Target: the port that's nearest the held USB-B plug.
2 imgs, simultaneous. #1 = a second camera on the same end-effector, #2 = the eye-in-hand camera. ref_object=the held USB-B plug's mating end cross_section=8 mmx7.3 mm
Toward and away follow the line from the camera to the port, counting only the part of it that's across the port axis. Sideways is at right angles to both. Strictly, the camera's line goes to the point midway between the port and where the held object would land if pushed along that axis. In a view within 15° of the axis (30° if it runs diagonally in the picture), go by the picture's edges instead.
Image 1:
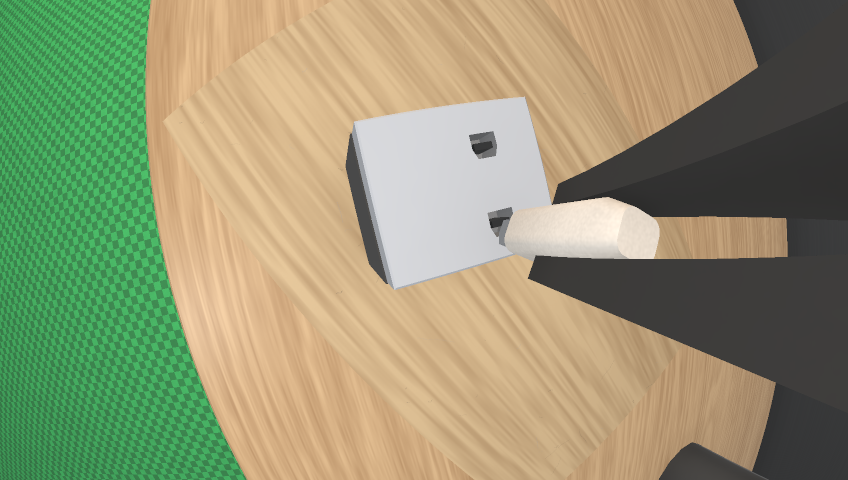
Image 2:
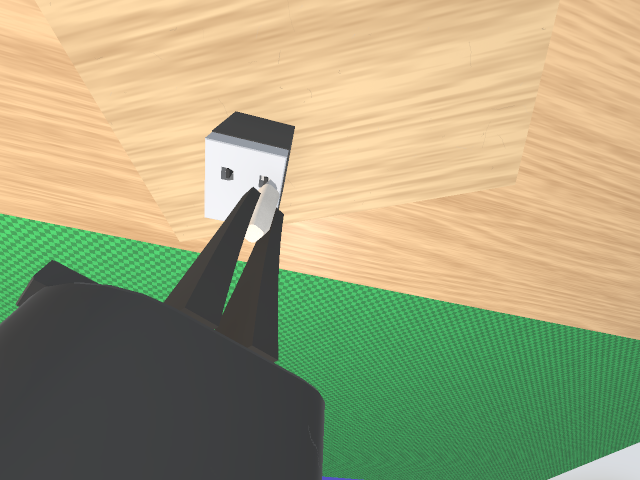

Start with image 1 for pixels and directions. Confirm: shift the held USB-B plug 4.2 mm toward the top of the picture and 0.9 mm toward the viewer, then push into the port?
No. Swing the held USB-B plug's back end 2° away from the viewer, pivoting on its tip. Turn it 35° anticlockwise, as seen from its back end. Then make that move, and guide it straight in.
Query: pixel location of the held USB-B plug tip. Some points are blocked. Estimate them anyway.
(510, 235)
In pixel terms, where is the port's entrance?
(502, 222)
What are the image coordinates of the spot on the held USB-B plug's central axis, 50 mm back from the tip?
(624, 236)
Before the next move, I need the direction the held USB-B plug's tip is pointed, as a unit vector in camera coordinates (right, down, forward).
[-0.20, -0.01, 0.98]
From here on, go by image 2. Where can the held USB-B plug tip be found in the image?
(270, 186)
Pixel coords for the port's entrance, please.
(265, 182)
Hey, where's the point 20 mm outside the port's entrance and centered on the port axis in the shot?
(260, 195)
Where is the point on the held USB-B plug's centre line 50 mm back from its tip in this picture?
(254, 229)
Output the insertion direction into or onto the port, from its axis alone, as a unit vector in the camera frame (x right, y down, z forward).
[-0.01, -0.57, 0.82]
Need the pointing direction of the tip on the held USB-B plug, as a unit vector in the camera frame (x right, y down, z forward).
[0.03, -0.59, 0.80]
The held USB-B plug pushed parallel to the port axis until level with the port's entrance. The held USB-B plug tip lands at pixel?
(271, 184)
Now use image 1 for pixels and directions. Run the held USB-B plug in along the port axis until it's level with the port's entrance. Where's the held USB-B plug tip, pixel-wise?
(504, 235)
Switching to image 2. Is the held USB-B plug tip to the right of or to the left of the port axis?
right
